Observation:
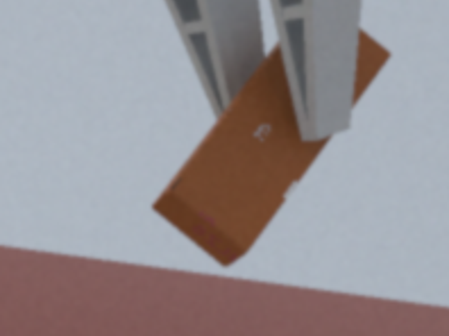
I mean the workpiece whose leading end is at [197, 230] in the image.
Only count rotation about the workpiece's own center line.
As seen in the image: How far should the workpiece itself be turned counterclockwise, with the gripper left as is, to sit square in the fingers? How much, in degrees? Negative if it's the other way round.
-27
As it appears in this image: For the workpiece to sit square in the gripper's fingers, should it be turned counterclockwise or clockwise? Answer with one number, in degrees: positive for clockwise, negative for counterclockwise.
27
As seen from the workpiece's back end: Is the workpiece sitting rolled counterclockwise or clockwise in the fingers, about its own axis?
clockwise
